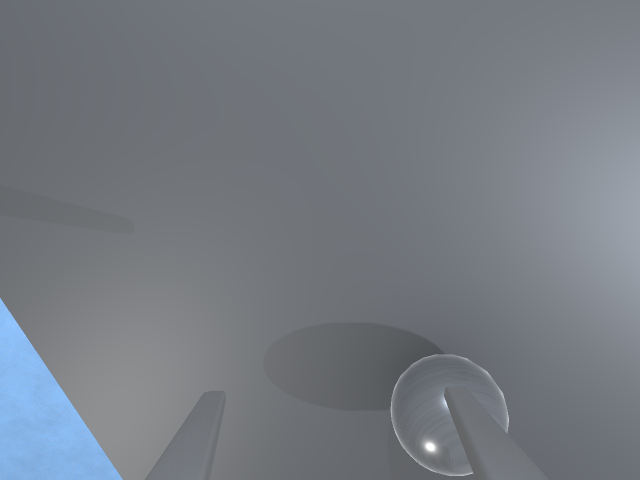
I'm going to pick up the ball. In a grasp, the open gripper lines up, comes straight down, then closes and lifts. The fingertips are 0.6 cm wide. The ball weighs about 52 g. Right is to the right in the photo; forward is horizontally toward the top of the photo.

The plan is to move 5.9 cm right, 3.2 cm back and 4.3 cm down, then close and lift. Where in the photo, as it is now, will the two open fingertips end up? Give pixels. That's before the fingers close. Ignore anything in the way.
[380, 380] and [538, 377]

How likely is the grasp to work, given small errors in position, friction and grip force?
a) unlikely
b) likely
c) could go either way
a

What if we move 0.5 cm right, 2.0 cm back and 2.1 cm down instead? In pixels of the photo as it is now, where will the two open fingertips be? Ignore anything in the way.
[252, 396] and [436, 392]

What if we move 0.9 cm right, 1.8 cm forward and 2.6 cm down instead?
[257, 305] and [452, 303]

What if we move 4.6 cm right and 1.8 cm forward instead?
[369, 347] and [594, 343]

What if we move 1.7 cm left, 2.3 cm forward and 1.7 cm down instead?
[178, 309] and [388, 306]

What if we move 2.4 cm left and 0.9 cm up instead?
[143, 421] and [378, 416]

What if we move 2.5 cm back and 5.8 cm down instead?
[250, 350] and [402, 347]
